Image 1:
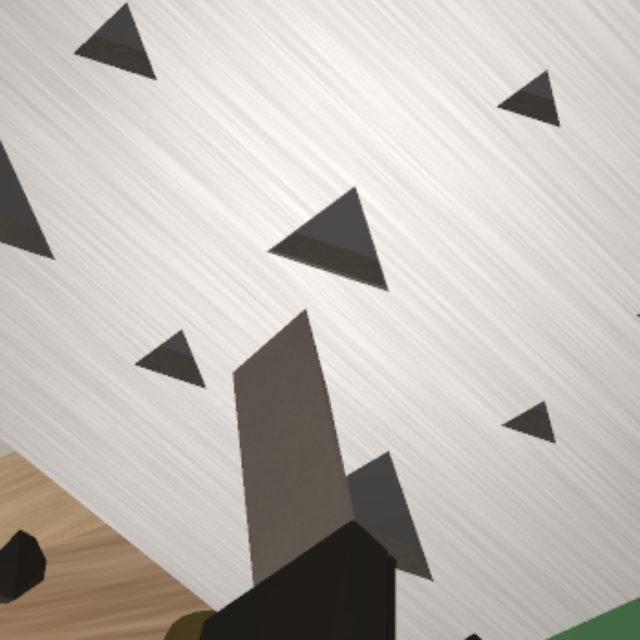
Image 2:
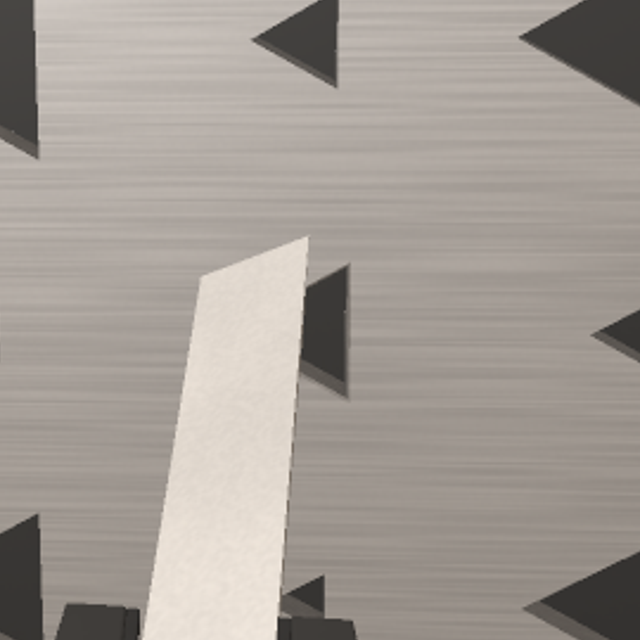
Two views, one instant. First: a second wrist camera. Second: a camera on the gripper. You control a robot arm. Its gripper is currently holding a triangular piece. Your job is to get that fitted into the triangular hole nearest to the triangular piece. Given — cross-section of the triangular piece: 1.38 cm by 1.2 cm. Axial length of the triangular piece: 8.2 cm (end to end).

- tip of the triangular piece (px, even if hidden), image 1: (288, 355)
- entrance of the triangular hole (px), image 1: (336, 244)
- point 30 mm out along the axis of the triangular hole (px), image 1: (289, 387)
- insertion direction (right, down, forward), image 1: [0.23, -0.57, 0.79]
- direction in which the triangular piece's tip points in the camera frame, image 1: [-0.07, -0.39, 0.92]
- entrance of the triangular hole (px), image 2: (307, 333)
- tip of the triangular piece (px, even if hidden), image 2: (271, 277)
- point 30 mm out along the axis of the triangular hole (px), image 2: (314, 423)
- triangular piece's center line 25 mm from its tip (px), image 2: (255, 425)
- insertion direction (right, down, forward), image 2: [0.09, -0.24, 0.97]
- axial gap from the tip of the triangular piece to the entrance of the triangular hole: 12 mm
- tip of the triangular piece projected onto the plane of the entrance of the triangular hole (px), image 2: (270, 248)
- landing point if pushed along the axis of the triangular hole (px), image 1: (307, 300)

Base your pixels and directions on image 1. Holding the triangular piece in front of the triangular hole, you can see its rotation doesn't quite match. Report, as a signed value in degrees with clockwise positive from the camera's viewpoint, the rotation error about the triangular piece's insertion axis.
+3 degrees

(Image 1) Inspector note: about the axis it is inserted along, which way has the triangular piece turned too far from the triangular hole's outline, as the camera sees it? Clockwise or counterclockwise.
clockwise

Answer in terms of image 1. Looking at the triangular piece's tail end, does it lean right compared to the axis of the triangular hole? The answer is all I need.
yes

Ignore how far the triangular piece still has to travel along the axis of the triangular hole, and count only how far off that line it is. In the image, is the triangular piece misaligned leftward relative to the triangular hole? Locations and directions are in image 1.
Yes

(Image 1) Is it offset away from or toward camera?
Away

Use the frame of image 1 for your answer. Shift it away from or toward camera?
Toward

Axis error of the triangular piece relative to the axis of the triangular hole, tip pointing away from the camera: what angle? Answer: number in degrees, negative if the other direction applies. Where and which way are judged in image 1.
+17
